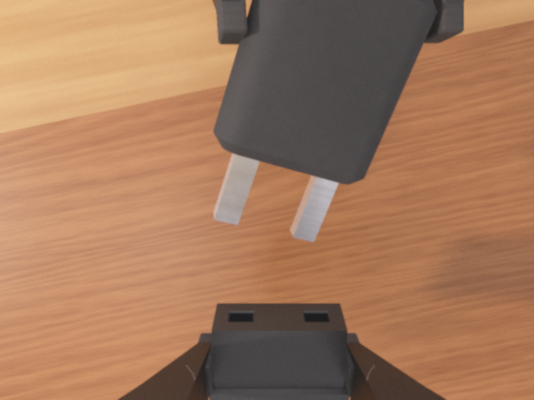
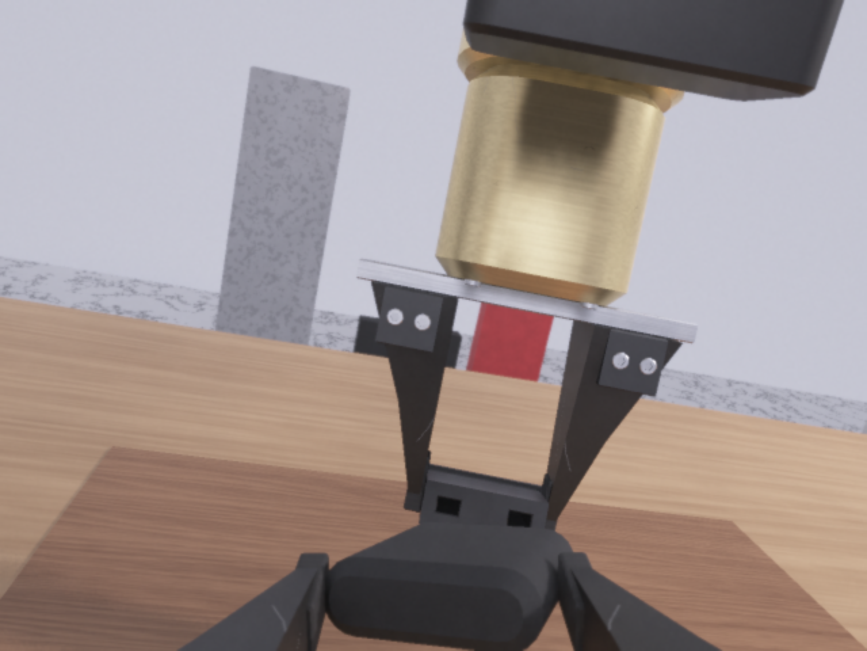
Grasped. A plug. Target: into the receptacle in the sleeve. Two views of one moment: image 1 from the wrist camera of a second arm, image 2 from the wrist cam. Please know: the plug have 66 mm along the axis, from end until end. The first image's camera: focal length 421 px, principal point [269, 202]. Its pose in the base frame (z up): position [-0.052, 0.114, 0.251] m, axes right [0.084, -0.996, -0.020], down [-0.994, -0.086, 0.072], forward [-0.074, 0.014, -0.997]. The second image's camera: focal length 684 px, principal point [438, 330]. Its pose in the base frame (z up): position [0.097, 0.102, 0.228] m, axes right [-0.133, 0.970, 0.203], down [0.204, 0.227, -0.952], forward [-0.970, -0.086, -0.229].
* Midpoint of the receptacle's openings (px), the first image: [278, 316]
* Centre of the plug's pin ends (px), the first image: [264, 229]
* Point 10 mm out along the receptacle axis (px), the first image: [279, 286]
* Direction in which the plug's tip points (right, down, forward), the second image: [0.32, 0.11, 0.94]
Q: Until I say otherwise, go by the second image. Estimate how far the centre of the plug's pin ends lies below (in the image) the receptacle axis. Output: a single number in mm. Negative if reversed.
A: 1
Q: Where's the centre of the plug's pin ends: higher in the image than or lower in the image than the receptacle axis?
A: Lower
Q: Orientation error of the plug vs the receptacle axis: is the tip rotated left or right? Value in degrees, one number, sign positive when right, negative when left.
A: 18.5
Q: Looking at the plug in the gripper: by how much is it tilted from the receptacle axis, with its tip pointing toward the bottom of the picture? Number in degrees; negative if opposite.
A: 4.0
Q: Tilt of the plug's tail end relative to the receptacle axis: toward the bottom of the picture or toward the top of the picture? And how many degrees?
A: 4.0° up
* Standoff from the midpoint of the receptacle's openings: 28 mm
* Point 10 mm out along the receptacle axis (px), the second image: [486, 521]
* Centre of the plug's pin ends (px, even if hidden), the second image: [506, 539]
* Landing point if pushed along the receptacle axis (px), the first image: [264, 316]
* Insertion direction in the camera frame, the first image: [0.00, 0.94, 0.34]
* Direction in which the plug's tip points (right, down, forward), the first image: [-0.32, 0.89, 0.33]
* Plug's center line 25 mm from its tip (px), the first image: [296, 142]
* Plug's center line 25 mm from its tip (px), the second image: [482, 559]
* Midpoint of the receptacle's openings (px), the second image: [483, 513]
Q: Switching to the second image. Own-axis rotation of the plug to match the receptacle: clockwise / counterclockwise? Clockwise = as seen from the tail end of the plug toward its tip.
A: Clockwise
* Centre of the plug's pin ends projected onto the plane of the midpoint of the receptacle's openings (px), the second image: [497, 515]
